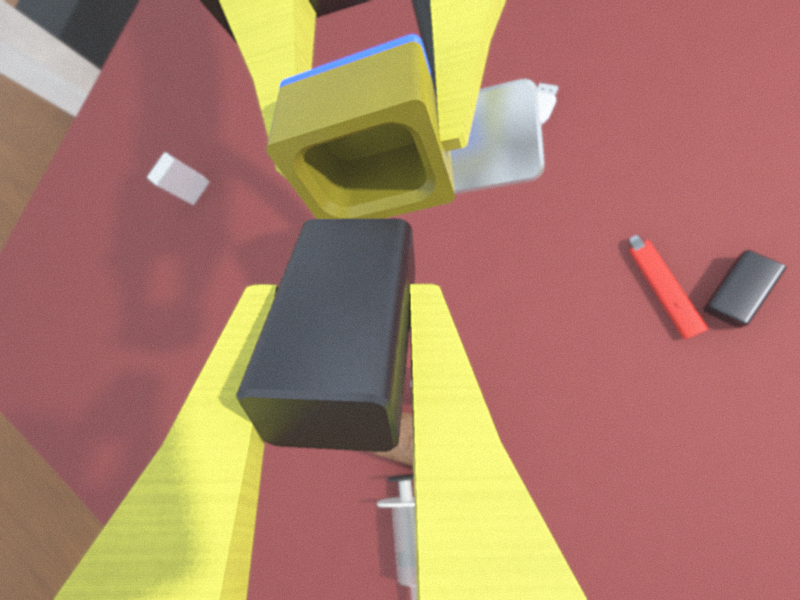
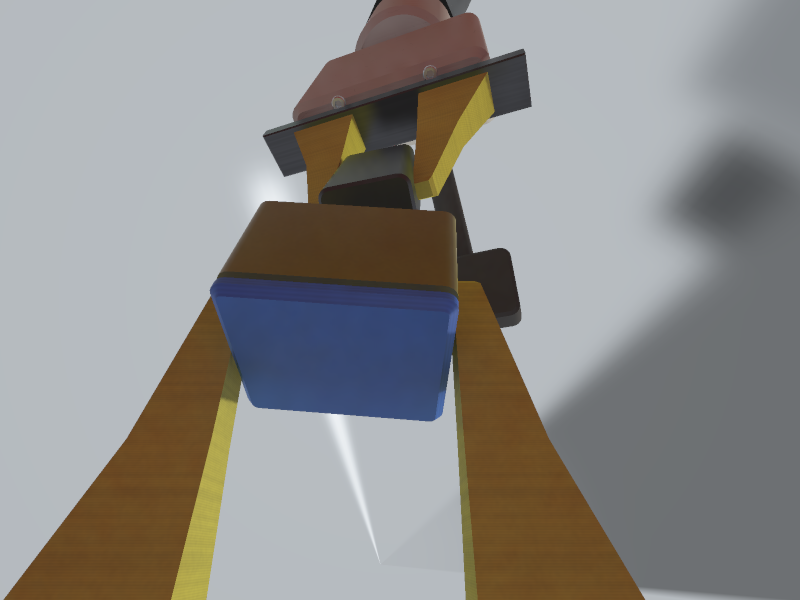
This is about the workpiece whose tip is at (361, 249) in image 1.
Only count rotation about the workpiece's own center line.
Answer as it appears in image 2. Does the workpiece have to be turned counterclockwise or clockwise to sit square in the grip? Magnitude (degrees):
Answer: 4.8° counterclockwise
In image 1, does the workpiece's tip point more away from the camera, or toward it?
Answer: Away
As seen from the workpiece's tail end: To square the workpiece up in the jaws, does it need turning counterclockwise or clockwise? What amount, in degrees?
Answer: 4.8° clockwise
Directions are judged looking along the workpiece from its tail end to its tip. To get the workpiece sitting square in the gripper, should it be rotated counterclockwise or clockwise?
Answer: Clockwise
